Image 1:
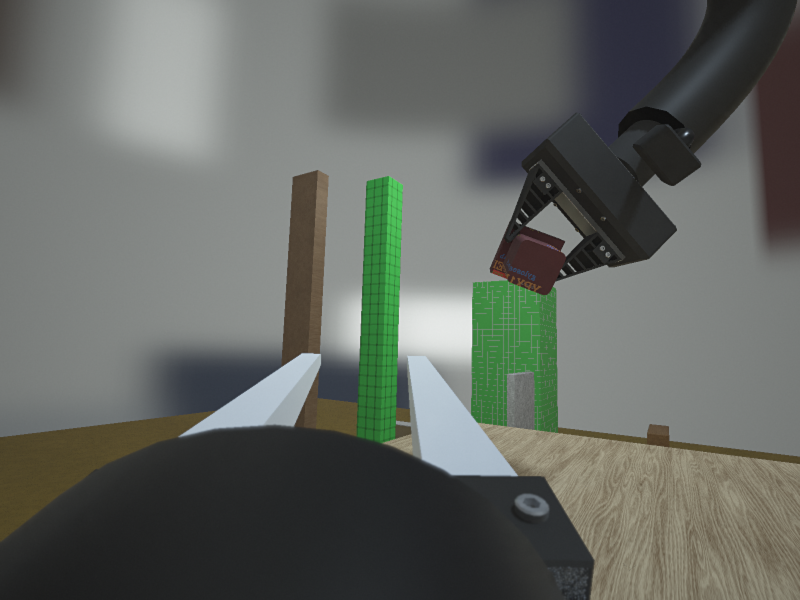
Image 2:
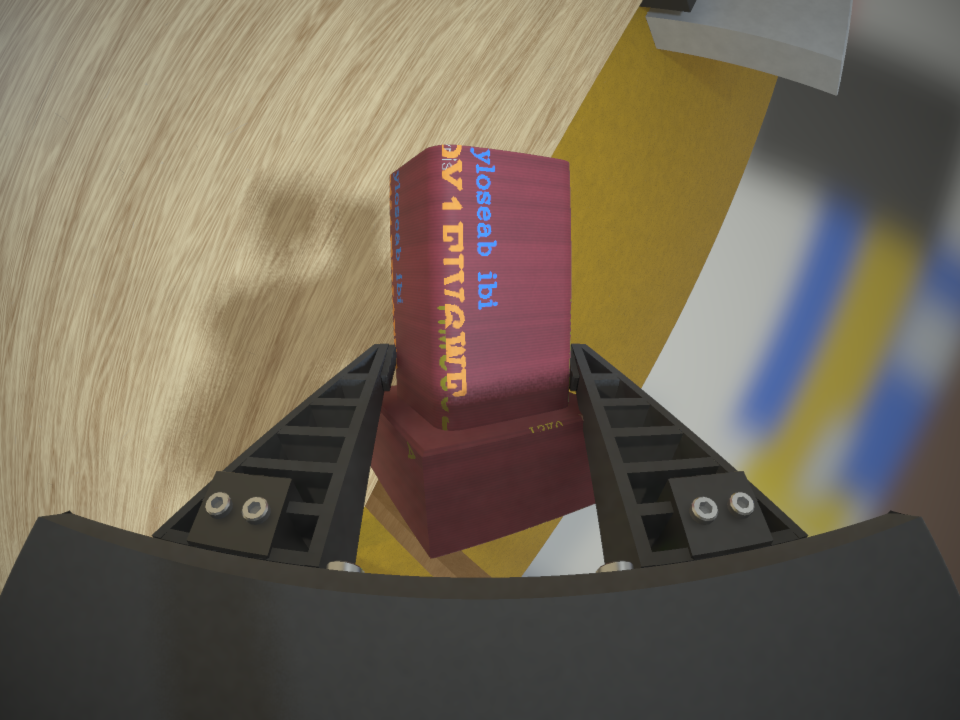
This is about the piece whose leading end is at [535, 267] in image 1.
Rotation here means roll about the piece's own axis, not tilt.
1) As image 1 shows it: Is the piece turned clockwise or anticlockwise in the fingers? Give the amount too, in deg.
27.5° anticlockwise
